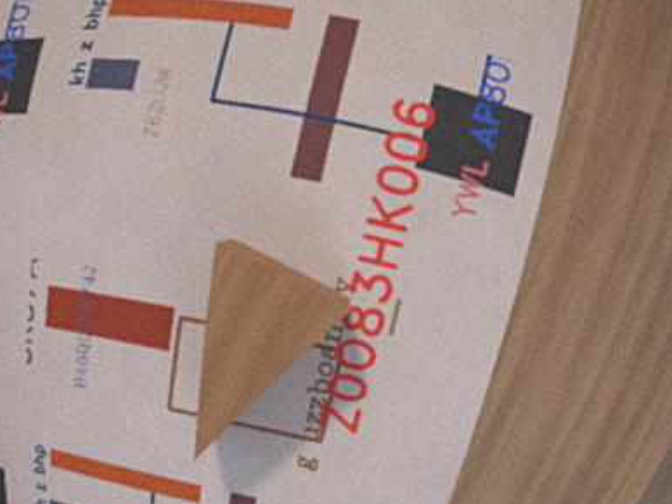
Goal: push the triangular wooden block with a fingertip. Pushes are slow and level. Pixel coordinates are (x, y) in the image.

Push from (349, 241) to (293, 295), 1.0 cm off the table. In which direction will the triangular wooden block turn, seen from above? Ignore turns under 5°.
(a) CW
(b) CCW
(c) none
c
